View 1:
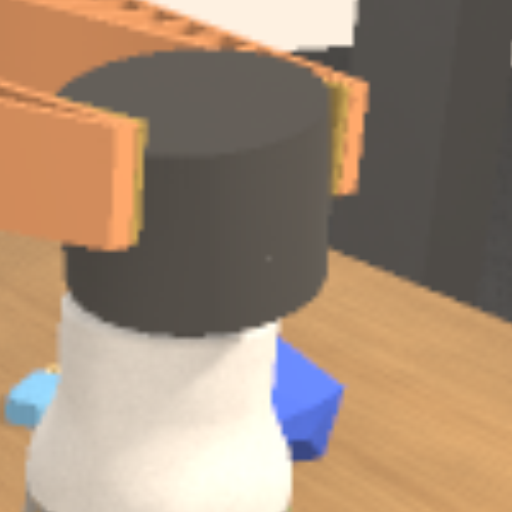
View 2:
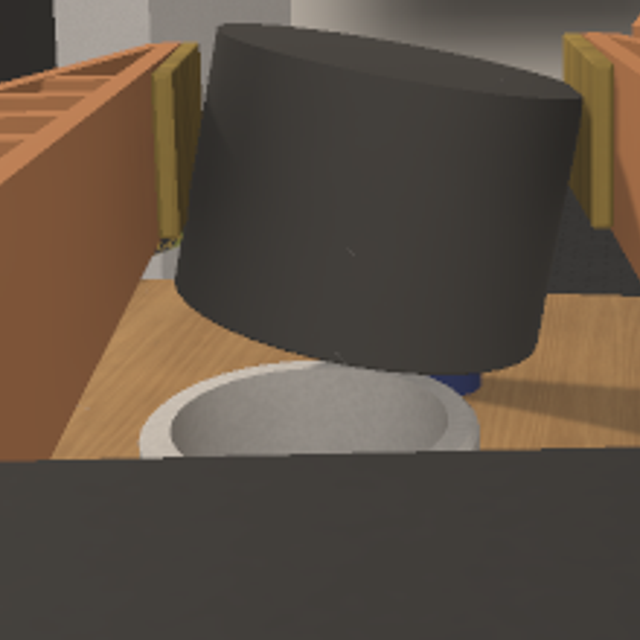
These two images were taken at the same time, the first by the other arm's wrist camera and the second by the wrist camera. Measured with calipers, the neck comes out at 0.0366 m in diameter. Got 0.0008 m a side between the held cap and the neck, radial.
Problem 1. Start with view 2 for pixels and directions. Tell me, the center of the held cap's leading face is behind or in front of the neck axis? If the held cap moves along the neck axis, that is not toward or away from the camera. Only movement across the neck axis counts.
behind
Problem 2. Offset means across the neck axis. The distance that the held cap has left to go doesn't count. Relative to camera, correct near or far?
Near
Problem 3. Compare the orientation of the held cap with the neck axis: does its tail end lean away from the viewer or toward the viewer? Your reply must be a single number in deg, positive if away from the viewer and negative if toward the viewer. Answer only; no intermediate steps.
2
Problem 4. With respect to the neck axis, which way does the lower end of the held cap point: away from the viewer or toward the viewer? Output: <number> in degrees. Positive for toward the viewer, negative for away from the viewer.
2
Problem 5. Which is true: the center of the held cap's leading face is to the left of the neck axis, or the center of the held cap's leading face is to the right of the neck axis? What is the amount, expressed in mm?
5.5 mm right
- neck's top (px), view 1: (170, 304)
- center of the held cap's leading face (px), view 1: (195, 272)
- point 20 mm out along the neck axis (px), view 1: (178, 187)
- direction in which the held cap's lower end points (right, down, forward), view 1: [0.06, 0.82, 0.56]
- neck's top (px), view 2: (309, 420)
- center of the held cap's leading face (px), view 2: (355, 308)
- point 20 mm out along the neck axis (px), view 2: (303, 240)
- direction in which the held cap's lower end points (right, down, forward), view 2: [-0.18, 0.98, 0.10]
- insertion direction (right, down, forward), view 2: [0.02, 0.99, 0.15]
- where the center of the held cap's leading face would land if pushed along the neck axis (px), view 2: (357, 384)
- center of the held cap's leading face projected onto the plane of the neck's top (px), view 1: (191, 326)
